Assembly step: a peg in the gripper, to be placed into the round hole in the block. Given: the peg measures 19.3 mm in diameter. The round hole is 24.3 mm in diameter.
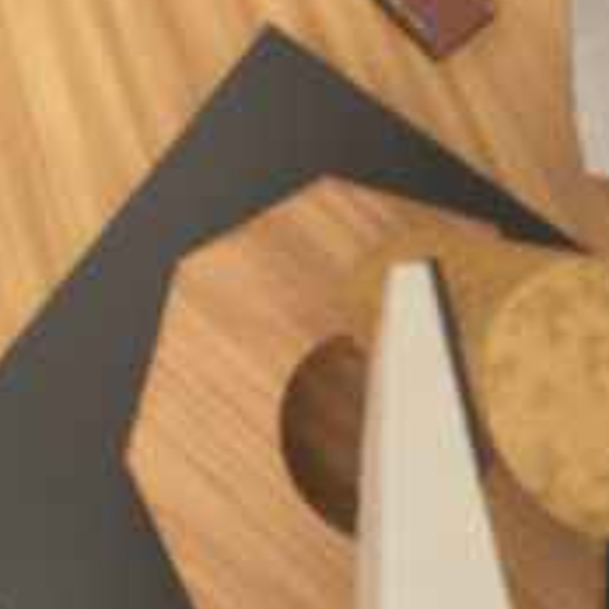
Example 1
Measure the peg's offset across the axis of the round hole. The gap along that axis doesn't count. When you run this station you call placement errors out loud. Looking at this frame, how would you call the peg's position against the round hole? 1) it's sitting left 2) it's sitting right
2
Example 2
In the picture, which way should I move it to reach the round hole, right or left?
left
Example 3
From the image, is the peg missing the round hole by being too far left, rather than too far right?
No
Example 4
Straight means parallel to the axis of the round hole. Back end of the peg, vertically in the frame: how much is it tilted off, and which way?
15°, down
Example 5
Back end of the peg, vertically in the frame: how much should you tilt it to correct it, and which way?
15°, up
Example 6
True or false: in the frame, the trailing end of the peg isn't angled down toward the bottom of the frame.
False
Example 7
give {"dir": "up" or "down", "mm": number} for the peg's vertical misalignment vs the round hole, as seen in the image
{"dir": "up", "mm": 15.1}
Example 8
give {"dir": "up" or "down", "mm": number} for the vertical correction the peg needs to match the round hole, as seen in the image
{"dir": "down", "mm": 15.1}
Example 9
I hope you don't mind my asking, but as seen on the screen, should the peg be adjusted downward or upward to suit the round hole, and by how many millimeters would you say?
Downward, 15.1 mm
